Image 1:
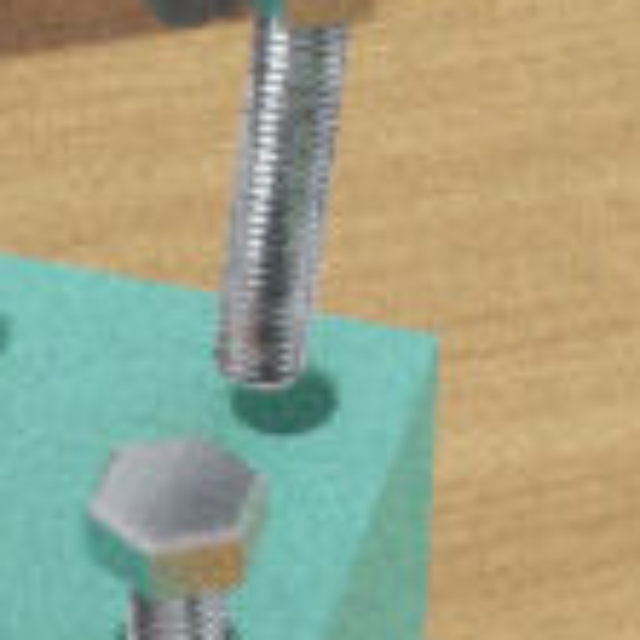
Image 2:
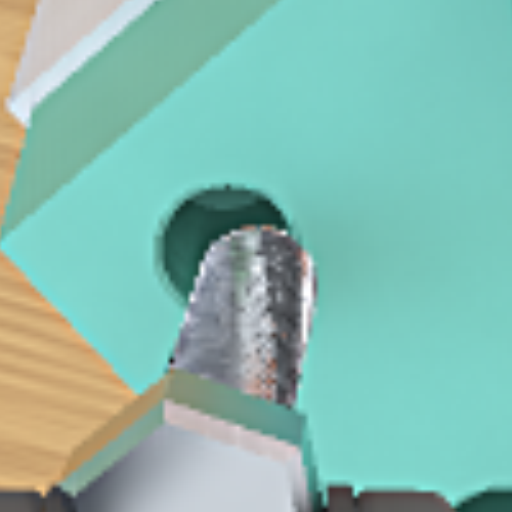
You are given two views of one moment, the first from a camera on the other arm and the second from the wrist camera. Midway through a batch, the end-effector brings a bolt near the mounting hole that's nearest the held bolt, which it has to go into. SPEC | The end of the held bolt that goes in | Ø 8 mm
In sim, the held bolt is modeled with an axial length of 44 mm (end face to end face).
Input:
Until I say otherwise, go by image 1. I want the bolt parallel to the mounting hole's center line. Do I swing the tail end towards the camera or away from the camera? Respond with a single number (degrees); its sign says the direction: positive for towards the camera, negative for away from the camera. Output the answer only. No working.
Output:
3.1
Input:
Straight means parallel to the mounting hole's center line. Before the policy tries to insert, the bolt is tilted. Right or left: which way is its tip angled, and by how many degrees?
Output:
Left, 4.9 degrees
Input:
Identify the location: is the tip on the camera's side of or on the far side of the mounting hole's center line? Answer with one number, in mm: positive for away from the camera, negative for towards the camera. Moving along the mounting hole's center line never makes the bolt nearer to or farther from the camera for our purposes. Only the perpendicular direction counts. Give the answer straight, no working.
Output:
-1
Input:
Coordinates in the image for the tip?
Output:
[258, 363]
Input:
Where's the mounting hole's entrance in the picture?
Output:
[283, 396]
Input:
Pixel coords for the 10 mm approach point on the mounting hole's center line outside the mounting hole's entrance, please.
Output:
[285, 306]
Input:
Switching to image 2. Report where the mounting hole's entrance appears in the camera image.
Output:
[227, 252]
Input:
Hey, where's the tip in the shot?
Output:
[259, 280]
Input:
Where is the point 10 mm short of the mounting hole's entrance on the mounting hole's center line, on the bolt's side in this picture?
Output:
[229, 297]
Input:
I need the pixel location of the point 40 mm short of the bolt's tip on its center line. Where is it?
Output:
[198, 507]
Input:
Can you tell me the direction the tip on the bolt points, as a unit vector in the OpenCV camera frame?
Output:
[0.10, -0.29, 0.95]
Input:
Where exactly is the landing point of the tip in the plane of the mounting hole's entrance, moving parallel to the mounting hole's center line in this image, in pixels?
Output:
[258, 262]
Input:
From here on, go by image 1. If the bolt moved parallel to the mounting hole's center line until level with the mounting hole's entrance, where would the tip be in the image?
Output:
[258, 400]
